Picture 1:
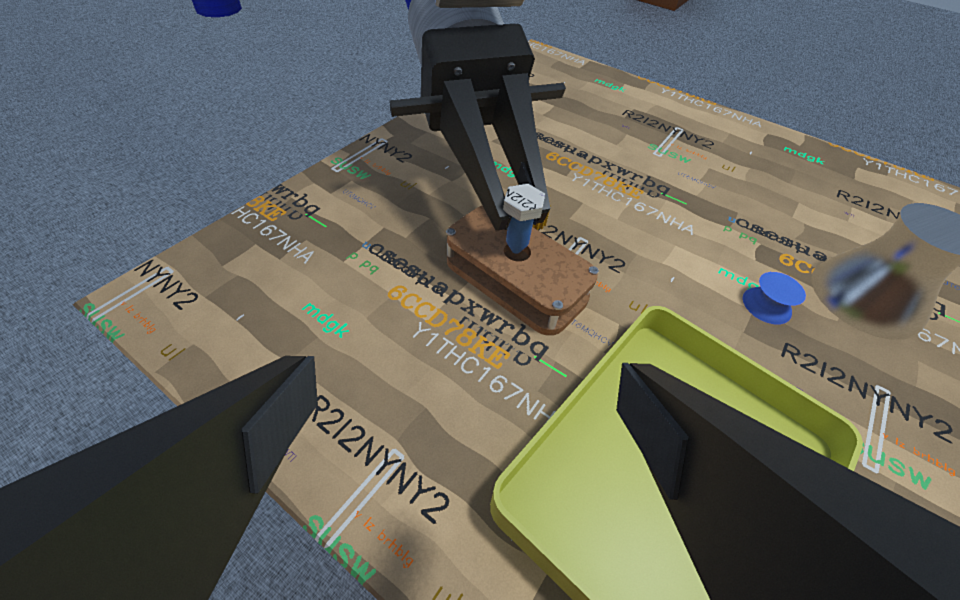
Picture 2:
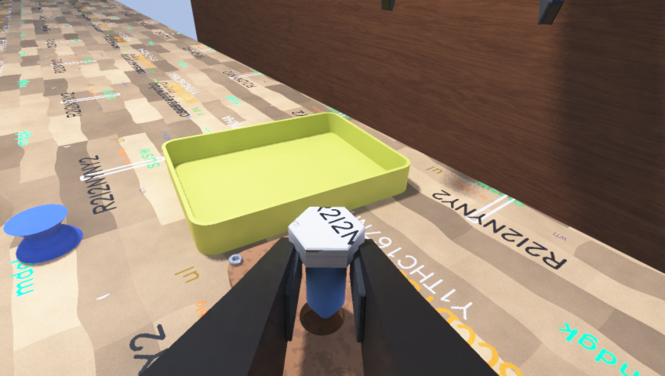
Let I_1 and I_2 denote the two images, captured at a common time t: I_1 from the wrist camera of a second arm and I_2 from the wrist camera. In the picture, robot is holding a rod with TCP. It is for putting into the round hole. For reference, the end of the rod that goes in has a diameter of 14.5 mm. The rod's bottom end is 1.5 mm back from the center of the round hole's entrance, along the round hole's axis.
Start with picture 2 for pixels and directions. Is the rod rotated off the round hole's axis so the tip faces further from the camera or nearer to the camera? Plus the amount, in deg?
0 degrees

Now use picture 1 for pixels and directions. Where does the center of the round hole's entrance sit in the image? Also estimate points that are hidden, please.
[517, 251]

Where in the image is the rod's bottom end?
[515, 250]

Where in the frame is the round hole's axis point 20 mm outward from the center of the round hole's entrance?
[521, 228]

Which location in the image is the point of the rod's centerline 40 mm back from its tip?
[524, 200]

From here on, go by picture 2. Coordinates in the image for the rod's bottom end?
[325, 312]

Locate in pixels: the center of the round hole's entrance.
[322, 315]

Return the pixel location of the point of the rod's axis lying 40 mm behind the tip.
[326, 232]

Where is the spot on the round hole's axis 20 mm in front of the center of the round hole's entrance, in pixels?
[322, 279]

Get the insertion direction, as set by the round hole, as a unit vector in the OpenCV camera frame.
[-0.03, 0.83, 0.55]

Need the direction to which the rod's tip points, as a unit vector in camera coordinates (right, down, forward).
[-0.03, 0.84, 0.55]

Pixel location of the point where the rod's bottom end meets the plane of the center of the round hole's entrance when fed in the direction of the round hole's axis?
[325, 314]

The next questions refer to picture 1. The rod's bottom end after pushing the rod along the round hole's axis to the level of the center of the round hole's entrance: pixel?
[515, 252]

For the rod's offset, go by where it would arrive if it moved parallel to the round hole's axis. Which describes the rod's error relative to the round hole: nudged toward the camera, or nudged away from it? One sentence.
It's nudged toward the camera.
